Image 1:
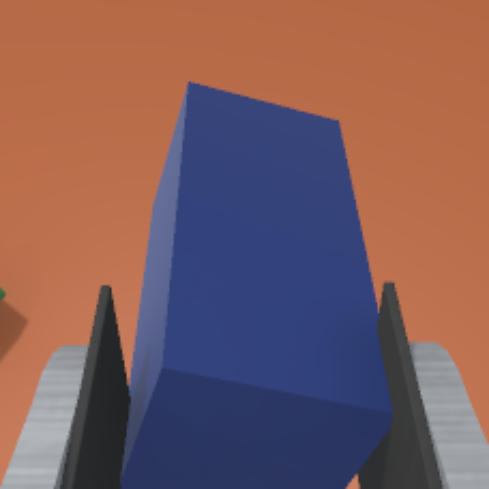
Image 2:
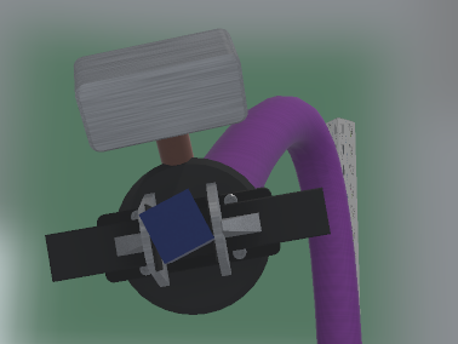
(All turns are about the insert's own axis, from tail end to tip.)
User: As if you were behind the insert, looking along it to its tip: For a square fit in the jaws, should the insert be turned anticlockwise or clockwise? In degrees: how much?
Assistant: 18° anticlockwise
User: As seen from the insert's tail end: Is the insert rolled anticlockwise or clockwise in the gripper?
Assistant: clockwise
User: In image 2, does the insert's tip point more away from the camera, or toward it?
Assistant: toward
